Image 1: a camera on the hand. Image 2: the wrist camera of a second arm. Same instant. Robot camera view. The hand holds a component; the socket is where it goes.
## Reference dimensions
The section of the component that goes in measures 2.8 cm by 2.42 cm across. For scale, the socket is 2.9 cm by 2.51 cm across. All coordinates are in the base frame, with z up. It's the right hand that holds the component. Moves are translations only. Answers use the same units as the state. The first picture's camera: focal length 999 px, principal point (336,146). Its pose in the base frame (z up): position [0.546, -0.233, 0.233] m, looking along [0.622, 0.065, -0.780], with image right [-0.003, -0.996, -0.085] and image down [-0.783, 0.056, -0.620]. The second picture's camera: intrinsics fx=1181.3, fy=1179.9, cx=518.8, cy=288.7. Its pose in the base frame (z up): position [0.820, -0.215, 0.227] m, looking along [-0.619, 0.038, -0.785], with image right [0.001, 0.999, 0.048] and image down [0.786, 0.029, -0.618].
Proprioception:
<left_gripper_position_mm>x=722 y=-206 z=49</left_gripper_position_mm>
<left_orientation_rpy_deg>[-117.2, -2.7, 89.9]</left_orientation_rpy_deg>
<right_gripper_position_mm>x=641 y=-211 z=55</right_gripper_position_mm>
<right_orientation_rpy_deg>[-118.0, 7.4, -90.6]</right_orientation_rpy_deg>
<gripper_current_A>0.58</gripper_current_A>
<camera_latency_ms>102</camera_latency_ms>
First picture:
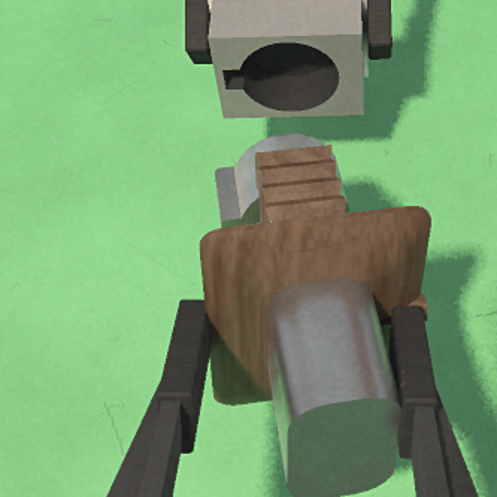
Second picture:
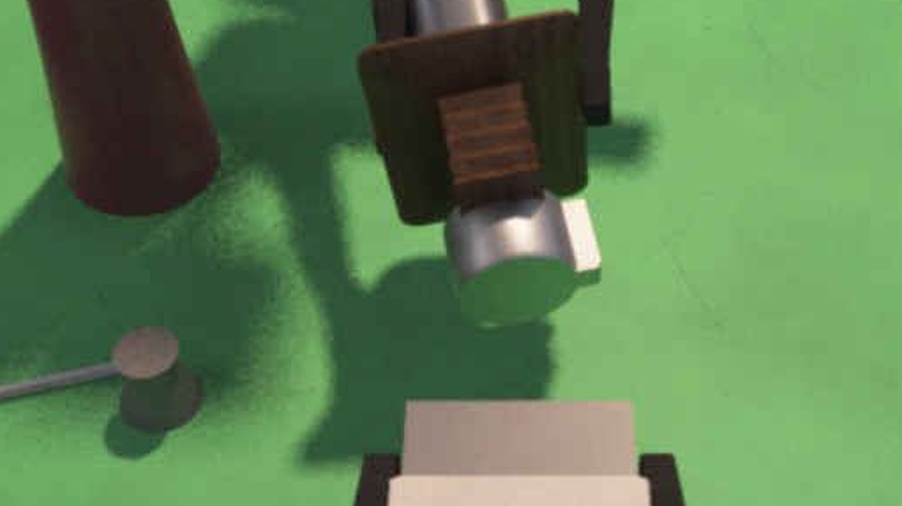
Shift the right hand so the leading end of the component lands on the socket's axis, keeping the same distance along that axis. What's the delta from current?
x=0 y=0 z=-3

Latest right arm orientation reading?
[-118.0, 7.4, -90.6]
